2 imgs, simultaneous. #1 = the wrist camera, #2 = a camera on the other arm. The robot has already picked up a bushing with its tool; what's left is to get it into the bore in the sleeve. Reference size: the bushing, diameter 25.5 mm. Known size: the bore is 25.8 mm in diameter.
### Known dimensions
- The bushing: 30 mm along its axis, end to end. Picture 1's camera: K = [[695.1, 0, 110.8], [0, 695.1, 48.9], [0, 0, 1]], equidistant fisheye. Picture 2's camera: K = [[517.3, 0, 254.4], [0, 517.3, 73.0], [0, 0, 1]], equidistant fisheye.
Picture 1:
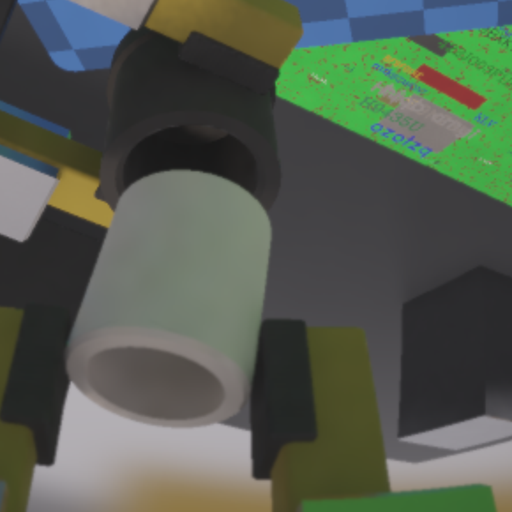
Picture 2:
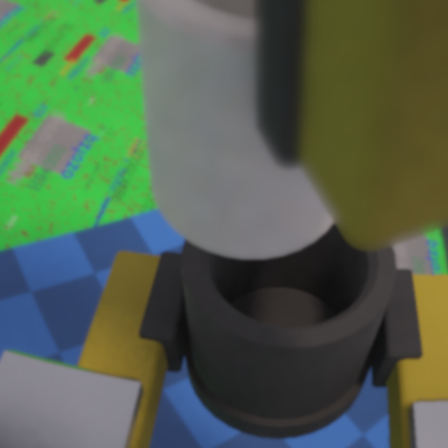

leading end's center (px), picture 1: [192, 229]
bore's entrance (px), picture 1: [190, 182]
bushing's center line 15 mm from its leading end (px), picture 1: [175, 301]
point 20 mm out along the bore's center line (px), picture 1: [188, 264]
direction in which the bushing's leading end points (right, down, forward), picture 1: [0.25, -0.52, 0.81]
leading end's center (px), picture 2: [248, 175]
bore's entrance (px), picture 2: [289, 254]
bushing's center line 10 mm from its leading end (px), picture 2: [254, 120]
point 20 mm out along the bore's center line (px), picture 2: [300, 157]
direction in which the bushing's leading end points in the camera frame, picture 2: [-0.08, 0.78, 0.62]
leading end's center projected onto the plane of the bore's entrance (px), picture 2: [246, 264]
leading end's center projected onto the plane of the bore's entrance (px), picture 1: [193, 153]

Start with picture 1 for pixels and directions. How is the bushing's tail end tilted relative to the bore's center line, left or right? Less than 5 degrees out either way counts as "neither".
left

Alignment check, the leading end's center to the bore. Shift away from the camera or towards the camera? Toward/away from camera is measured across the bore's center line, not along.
away

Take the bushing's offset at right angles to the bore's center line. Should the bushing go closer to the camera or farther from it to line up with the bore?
Farther

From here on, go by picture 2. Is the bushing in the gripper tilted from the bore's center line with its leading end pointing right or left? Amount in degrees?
4 degrees left
